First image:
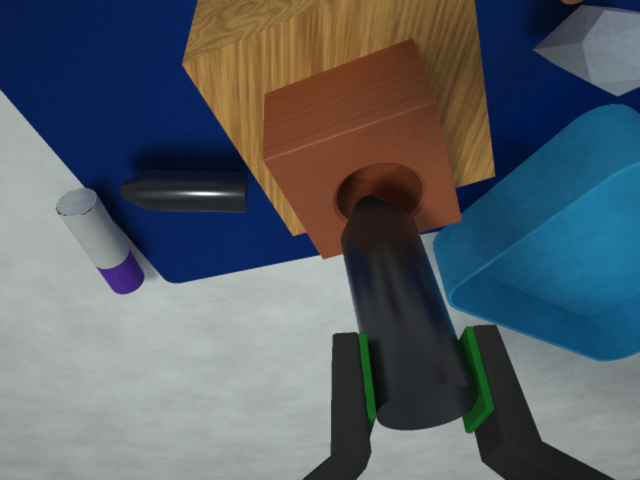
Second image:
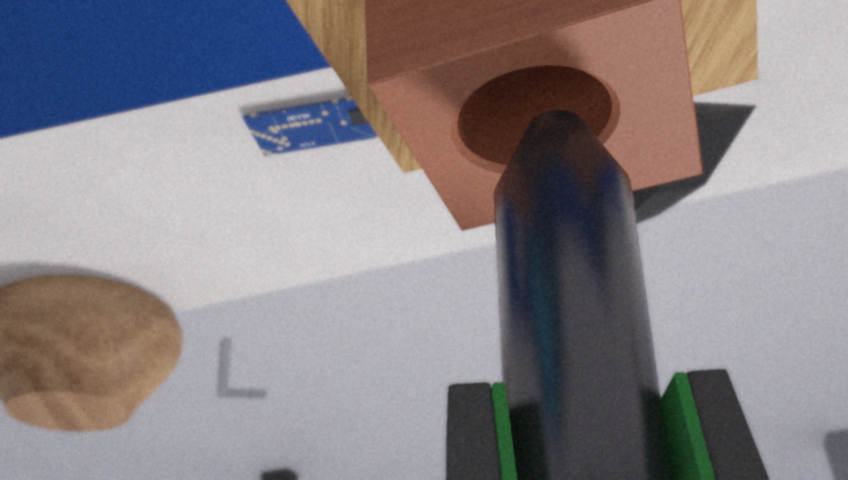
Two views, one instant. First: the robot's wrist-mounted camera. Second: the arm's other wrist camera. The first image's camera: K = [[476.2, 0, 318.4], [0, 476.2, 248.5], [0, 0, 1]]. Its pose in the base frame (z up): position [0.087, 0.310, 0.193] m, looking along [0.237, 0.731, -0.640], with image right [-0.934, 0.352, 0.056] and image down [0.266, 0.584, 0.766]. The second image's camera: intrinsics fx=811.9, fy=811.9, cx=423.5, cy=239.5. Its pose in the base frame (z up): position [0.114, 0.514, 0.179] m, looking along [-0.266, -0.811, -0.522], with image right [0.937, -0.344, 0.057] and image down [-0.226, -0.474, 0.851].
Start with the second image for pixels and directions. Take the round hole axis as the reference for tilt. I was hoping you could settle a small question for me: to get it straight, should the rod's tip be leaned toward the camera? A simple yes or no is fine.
No
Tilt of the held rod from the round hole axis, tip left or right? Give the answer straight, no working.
right
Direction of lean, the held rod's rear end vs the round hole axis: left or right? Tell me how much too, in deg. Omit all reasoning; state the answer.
4° left
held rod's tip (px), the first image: [369, 205]
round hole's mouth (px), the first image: [379, 199]
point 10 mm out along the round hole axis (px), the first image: [384, 224]
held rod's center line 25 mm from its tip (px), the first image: [388, 271]
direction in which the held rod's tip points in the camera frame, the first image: [-0.12, -0.73, 0.68]
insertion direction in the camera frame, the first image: [-0.06, -0.77, 0.64]
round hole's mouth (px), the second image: [535, 124]
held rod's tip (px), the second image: [555, 126]
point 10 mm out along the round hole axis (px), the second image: [543, 174]
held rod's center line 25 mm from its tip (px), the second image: [568, 265]
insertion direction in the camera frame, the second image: [-0.06, -0.85, 0.52]
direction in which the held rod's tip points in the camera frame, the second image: [0.00, -0.88, 0.48]
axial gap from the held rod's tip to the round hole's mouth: 1 mm
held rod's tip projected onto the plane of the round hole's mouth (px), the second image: [554, 120]
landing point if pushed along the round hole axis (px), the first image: [369, 202]
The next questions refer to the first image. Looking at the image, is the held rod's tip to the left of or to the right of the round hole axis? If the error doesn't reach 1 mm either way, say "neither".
left
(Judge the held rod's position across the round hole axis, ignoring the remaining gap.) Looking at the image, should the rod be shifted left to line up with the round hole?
No
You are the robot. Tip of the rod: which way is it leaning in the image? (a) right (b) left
b
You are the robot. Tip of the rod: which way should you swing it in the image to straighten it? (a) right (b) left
a
